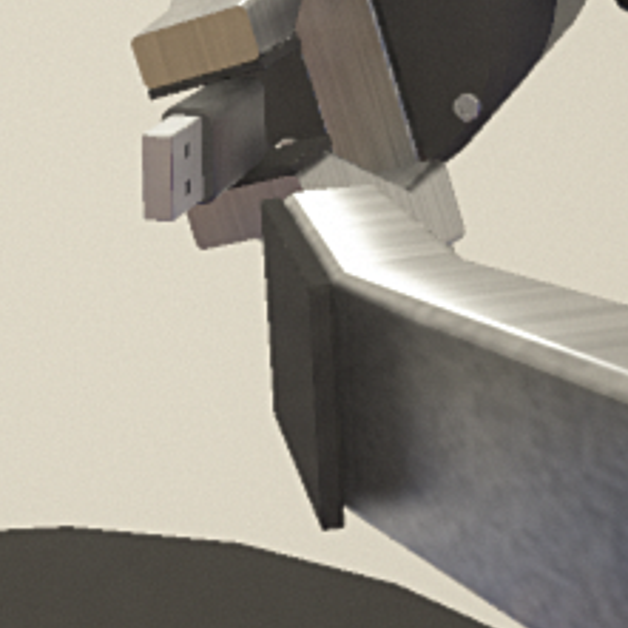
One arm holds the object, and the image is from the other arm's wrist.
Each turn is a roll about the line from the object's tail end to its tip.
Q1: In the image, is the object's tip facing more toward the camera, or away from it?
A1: Toward
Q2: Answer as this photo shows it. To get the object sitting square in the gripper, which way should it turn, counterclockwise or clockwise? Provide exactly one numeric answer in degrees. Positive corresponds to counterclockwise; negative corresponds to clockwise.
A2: 17
